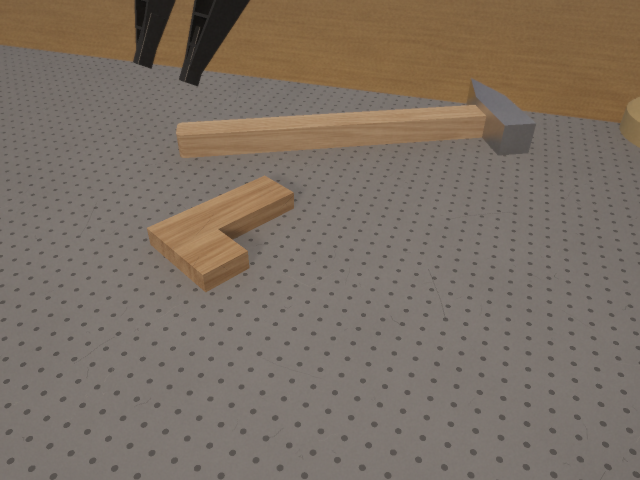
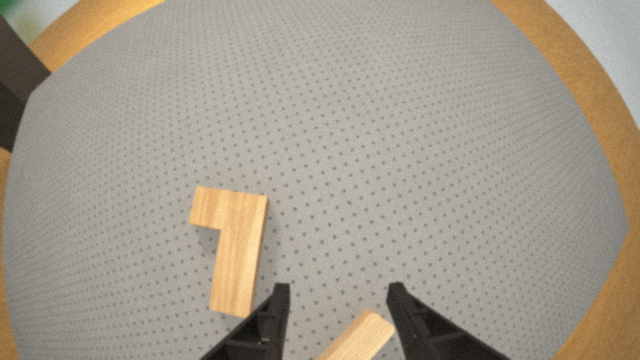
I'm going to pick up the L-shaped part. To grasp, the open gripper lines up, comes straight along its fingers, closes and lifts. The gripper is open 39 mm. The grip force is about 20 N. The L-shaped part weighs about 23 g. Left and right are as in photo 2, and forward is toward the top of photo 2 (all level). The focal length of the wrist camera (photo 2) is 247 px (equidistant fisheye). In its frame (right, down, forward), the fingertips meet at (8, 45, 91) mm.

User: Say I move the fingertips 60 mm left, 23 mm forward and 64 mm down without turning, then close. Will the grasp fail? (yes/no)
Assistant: no

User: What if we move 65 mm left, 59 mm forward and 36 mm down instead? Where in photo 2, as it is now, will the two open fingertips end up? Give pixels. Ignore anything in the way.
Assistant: (197, 182) and (255, 184)

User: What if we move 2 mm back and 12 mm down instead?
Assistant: (293, 295) and (379, 295)
